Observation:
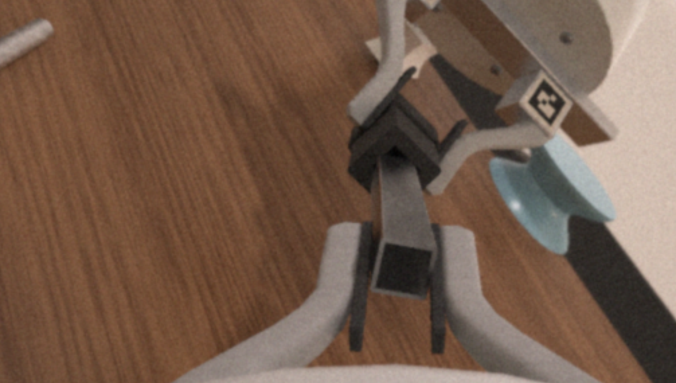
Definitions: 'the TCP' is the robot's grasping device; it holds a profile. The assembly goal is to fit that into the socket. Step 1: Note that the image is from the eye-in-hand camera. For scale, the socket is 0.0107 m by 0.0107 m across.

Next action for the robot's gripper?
Tilt the profile's rear end 5° away from the viewer, pivoting on its leading end. Twist it 33° clockwise, as seen from its rear end. Then push it straight in.
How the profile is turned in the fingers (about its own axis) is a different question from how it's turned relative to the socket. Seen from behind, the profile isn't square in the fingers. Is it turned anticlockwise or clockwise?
clockwise
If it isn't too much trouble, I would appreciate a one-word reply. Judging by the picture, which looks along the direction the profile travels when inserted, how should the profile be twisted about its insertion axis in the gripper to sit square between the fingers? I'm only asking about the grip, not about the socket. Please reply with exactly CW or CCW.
CCW
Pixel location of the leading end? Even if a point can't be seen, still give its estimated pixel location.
[392, 174]
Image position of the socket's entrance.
[394, 170]
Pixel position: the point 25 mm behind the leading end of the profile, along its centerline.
[396, 205]
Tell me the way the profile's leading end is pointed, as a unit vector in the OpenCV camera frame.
[-0.07, -0.14, 0.99]
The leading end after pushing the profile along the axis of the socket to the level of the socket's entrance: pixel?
[392, 170]
